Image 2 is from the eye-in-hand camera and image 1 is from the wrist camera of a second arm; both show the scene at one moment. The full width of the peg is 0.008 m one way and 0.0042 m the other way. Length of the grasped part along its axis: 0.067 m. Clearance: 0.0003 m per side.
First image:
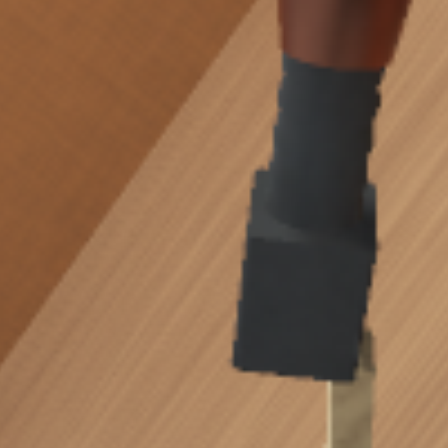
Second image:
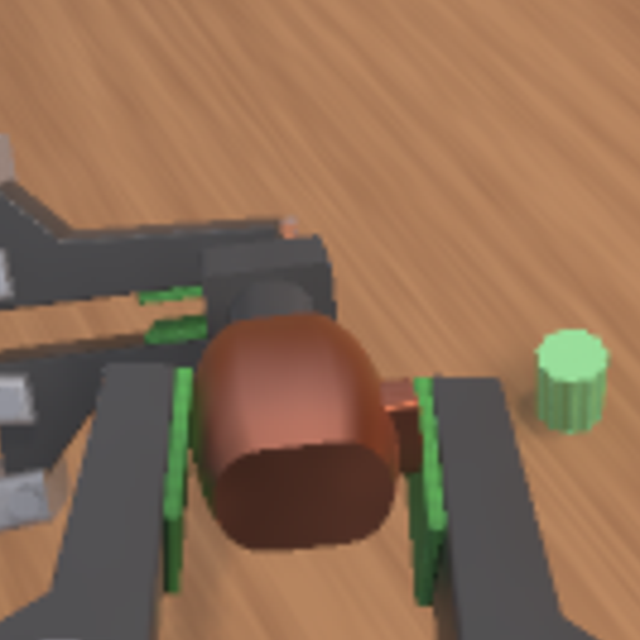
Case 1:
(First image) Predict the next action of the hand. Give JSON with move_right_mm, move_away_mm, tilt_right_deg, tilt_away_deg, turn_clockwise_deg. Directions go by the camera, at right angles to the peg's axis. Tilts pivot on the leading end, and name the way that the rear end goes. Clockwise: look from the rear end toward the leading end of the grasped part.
{"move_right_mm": 5.5, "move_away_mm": 0.9, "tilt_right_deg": -6, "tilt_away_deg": -2, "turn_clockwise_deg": -2}
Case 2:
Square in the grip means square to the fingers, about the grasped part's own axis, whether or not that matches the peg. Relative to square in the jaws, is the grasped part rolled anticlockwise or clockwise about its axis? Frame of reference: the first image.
anticlockwise
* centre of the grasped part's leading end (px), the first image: (295, 338)
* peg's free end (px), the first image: (352, 348)
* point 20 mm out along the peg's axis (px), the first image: (360, 156)
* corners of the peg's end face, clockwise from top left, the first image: (329, 327), (372, 328), (375, 370), (331, 370)
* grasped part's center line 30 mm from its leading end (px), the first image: (338, 30)
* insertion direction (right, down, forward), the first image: [0.00, 0.82, 0.58]
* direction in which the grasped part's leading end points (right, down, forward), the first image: [-0.11, 0.83, 0.55]
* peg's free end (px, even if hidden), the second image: (277, 324)
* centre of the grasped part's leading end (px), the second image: (265, 285)
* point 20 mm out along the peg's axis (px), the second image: (280, 358)
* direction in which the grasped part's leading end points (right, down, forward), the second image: [0.00, -0.31, 0.95]
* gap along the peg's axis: 2 mm
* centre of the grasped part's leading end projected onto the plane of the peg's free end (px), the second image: (265, 283)
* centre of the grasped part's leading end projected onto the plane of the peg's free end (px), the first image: (295, 351)
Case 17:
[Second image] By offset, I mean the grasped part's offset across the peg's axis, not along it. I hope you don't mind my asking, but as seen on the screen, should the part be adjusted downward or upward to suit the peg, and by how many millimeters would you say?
Downward, 5 mm
